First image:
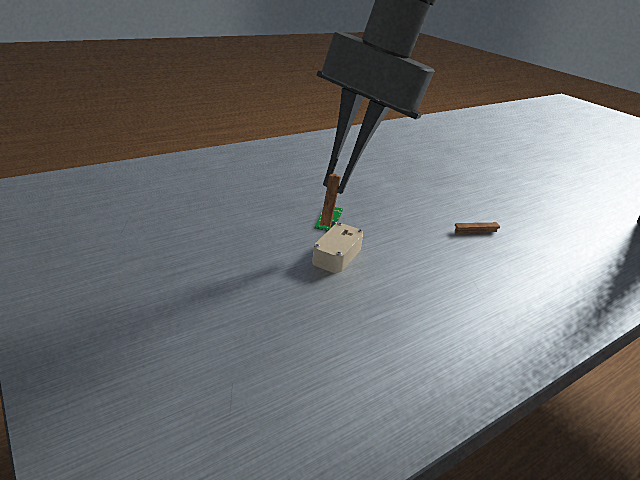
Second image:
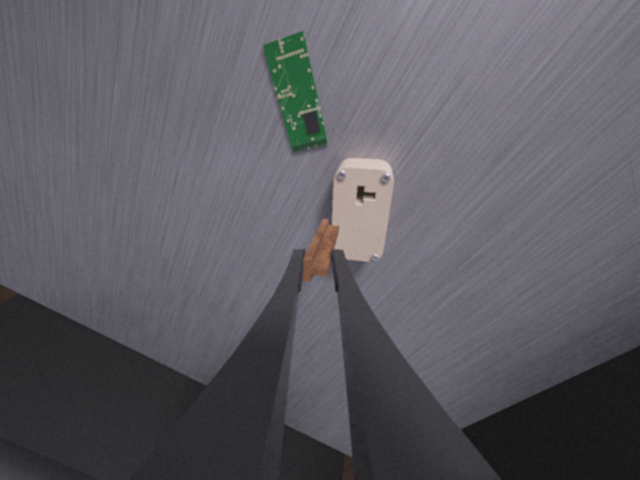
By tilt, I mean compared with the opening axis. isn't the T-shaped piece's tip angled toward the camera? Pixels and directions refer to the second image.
no

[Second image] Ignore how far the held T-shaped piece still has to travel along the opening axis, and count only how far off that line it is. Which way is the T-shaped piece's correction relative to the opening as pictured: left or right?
Right

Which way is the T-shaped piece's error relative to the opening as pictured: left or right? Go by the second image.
Left

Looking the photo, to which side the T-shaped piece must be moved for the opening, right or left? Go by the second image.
Right

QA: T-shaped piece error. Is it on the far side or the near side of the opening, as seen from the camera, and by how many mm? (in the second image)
Far side, 23 mm

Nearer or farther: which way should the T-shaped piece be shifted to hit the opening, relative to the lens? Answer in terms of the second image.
Nearer

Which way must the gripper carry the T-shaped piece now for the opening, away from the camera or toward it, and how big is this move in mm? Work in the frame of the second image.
Toward the camera, 23 mm.
